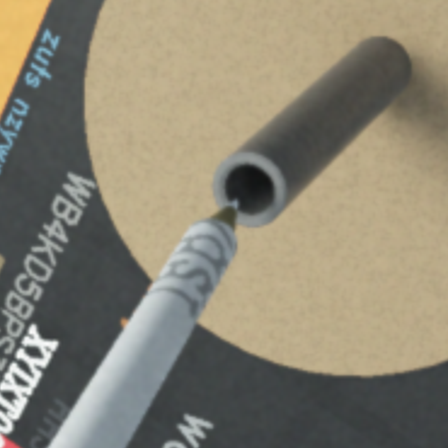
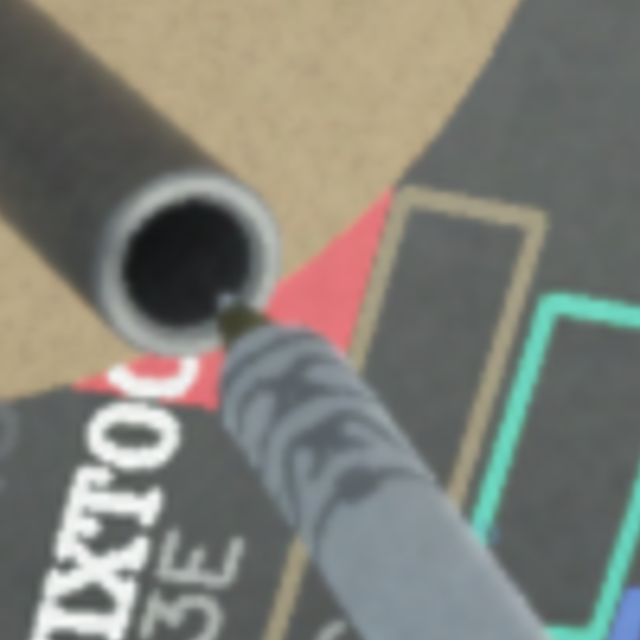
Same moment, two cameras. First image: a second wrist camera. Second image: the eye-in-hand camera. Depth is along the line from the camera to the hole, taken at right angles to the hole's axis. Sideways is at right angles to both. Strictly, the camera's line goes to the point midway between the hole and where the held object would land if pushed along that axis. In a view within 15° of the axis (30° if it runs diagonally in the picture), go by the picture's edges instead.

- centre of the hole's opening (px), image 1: [247, 191]
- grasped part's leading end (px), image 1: [235, 202]
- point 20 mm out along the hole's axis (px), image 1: [193, 242]
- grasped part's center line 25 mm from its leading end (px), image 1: [188, 280]
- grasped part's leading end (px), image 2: [222, 299]
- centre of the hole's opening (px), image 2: [191, 268]
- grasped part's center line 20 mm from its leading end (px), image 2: [313, 431]
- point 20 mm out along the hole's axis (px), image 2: [329, 396]
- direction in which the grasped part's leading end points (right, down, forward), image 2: [-0.40, -0.47, 0.79]
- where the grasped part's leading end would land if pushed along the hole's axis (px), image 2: [190, 270]
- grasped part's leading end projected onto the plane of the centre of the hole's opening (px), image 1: [248, 190]

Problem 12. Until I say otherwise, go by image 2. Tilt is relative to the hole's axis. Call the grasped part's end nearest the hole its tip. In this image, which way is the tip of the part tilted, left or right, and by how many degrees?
Right, 8 degrees

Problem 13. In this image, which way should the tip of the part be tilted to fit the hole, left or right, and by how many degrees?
Left, 8 degrees
